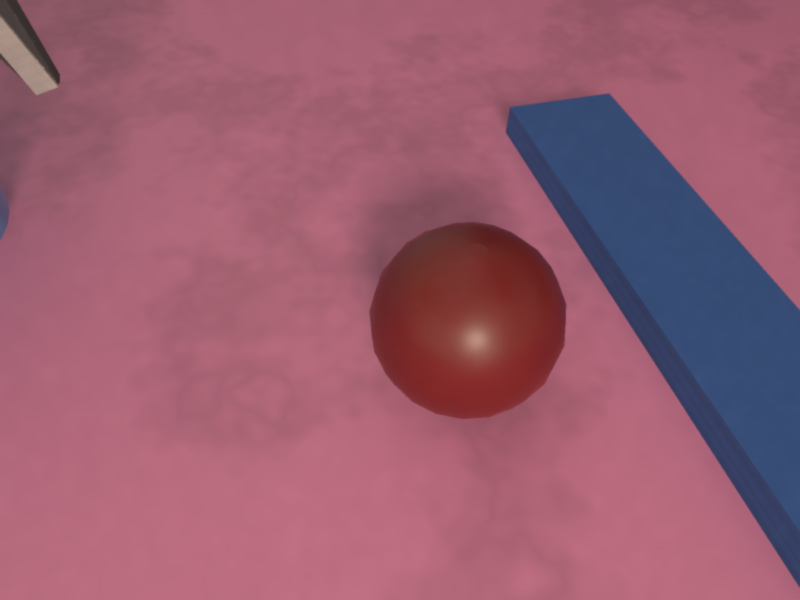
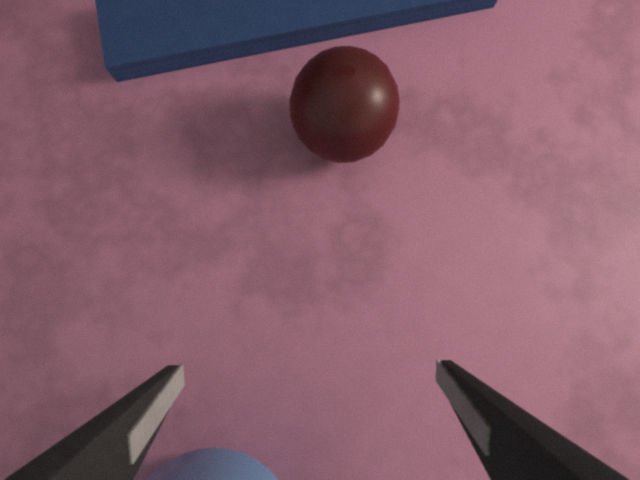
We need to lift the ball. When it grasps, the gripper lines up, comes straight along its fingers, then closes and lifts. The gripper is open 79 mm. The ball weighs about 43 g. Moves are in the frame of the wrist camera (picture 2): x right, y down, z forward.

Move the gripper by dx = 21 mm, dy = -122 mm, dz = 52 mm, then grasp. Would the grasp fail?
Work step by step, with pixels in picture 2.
Open fingertips: [273, 62] and [445, 63]
Their height above the table: 35 mm
Way in: clear.
The fingers overlap it by 17 mm from their tips.
They meet a corner or a slope.
That's too steep for friction to hold.
Answer: Yes.

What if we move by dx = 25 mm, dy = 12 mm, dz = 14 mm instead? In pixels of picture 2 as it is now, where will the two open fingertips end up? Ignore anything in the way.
[269, 394] and [492, 389]

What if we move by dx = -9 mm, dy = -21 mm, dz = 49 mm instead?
[204, 286] and [381, 284]

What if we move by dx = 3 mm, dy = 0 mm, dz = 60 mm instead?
[236, 327] and [401, 325]

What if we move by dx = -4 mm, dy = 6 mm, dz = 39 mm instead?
[209, 353] and [397, 350]

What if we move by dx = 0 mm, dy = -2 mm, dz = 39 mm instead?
[219, 335] and [406, 332]

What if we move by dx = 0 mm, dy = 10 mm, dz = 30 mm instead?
[212, 372] and [412, 368]
